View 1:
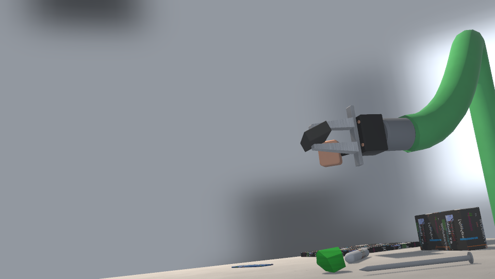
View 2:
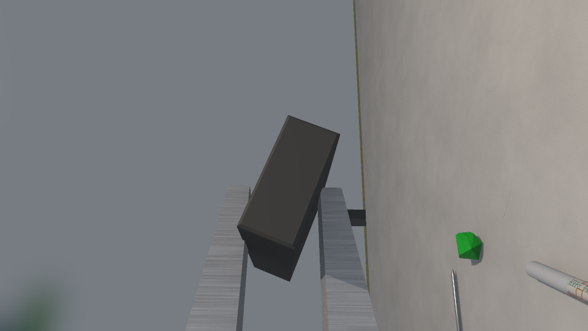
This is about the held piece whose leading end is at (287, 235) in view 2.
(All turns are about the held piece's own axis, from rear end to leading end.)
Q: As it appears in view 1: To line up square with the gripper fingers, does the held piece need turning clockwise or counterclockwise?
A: clockwise

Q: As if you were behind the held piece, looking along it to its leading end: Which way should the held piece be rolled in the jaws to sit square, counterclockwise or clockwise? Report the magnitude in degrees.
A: 21 deg counterclockwise
